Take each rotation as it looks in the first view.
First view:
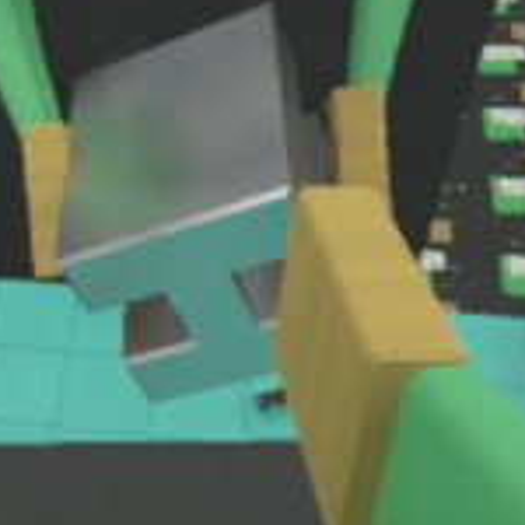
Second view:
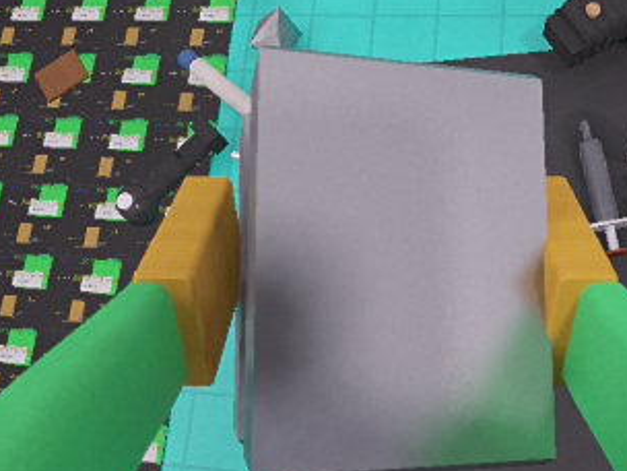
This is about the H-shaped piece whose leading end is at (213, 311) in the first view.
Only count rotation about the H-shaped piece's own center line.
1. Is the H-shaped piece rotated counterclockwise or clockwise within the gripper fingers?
Counterclockwise
